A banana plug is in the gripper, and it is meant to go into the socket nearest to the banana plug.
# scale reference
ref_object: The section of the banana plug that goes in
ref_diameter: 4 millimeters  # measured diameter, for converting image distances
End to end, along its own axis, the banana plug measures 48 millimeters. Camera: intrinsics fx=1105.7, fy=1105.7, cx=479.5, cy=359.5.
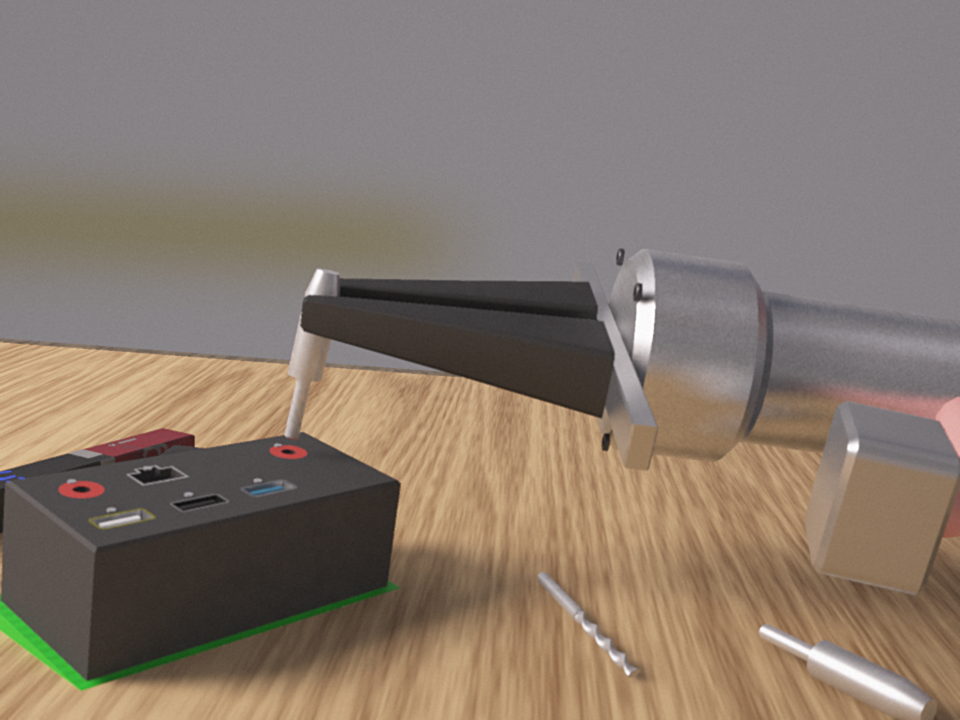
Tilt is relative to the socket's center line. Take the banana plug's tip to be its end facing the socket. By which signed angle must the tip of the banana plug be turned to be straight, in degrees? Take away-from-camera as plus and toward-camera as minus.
+3°
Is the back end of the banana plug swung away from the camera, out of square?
Yes
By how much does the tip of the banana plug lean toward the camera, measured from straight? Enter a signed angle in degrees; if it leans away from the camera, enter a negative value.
3°
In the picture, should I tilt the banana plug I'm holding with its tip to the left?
No
